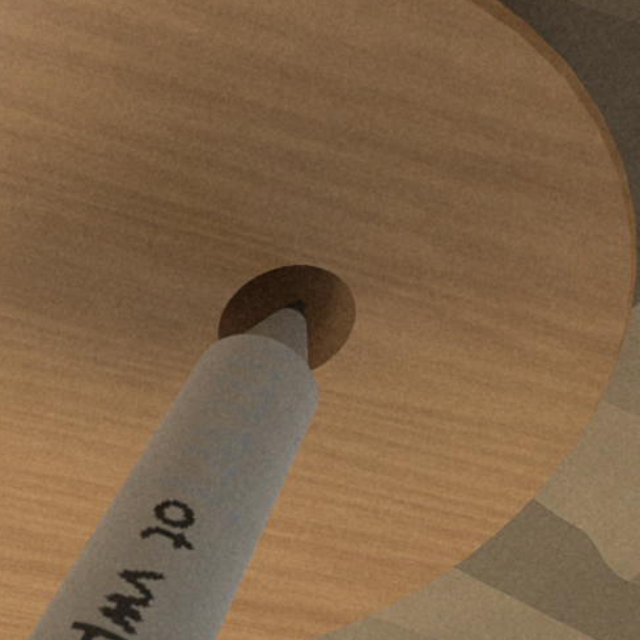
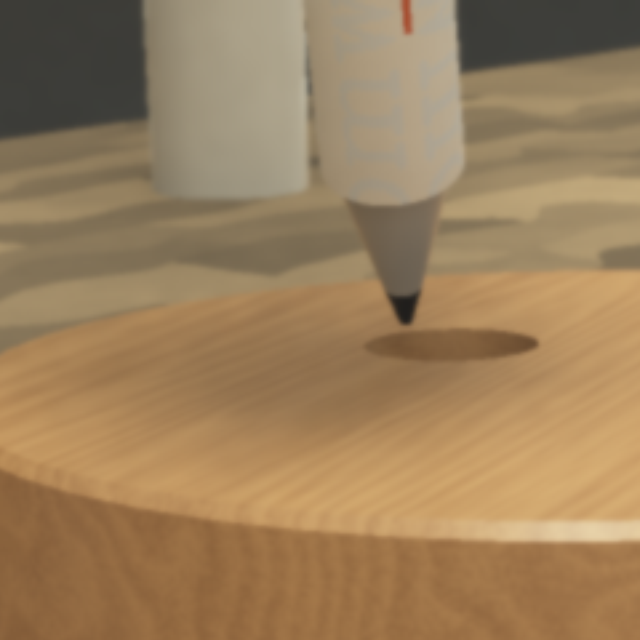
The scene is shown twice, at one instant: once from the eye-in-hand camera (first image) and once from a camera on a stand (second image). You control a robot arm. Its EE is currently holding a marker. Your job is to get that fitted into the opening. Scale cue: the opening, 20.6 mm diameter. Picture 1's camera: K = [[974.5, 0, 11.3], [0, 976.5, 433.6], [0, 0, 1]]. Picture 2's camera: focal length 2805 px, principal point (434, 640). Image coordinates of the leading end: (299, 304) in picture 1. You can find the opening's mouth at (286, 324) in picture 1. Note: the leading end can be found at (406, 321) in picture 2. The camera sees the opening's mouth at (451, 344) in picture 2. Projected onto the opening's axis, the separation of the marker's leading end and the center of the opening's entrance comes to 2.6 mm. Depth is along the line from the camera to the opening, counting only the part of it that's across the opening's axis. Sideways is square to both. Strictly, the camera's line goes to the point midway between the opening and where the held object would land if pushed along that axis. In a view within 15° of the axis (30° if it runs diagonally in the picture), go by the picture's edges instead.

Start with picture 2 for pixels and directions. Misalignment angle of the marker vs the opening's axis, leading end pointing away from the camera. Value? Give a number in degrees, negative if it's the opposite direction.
28
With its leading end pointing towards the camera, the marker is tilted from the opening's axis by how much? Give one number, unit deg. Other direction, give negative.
-28
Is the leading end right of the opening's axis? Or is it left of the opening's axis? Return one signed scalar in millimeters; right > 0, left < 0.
-5.2
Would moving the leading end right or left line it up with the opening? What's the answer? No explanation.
Right
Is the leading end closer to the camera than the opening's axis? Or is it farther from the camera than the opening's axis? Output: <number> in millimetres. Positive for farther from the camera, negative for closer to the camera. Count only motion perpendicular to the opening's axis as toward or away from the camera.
0.9
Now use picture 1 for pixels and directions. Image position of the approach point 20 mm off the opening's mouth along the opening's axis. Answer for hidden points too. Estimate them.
(320, 407)
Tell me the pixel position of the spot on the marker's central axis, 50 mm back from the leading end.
(183, 525)
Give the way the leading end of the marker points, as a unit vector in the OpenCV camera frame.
[0.46, -0.58, 0.68]
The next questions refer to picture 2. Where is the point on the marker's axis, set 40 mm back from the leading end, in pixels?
(380, 24)
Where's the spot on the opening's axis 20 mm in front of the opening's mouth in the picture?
(448, 171)
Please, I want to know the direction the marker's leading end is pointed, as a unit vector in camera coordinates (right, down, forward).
[0.06, 0.71, 0.70]
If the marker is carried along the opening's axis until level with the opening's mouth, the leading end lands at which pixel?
(406, 343)
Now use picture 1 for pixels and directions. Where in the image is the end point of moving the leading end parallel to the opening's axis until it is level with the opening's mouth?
(294, 294)
